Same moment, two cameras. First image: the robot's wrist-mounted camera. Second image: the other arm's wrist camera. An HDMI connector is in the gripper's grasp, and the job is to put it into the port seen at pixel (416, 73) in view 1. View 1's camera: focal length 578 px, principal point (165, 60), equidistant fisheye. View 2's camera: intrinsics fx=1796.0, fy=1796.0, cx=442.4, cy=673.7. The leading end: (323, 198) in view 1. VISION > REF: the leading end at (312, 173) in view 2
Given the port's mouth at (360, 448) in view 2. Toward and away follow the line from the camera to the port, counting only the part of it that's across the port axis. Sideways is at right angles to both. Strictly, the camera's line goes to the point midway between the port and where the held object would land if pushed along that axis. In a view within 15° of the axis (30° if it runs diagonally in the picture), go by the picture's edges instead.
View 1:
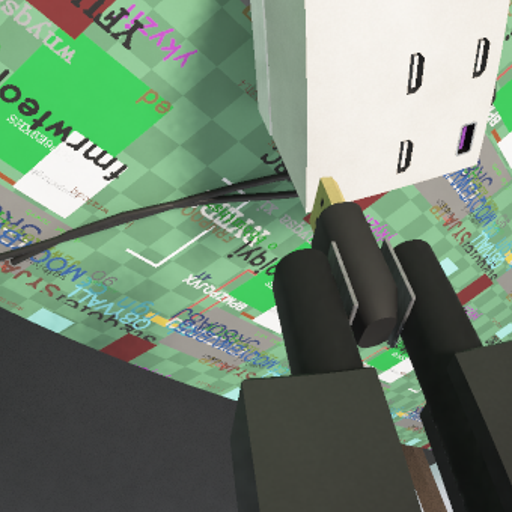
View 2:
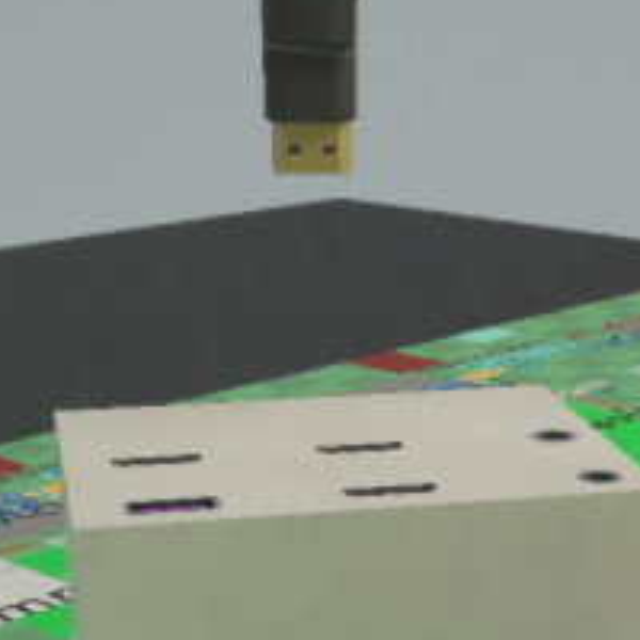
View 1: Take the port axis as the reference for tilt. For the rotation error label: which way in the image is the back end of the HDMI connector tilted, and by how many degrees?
Left, 2°
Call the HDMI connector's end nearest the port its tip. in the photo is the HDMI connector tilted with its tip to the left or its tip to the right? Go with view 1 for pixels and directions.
right
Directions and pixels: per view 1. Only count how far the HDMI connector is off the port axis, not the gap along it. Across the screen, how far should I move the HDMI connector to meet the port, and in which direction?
38.0 mm to the right
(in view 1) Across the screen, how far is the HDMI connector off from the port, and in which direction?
38.0 mm to the left
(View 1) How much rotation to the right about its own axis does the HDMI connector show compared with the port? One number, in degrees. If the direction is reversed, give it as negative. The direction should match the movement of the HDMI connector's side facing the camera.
10
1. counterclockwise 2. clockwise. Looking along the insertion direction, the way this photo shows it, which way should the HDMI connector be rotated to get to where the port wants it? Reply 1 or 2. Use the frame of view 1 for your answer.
1
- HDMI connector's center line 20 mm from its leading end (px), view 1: (350, 264)
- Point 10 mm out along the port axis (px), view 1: (432, 92)
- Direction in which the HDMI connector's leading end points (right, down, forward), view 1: [-0.09, -0.51, 0.86]
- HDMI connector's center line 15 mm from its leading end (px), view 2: (310, 84)
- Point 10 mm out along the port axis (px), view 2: (359, 388)
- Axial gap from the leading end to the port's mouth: 38.3 mm
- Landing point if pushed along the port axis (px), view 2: (317, 385)
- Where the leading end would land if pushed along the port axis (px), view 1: (276, 103)
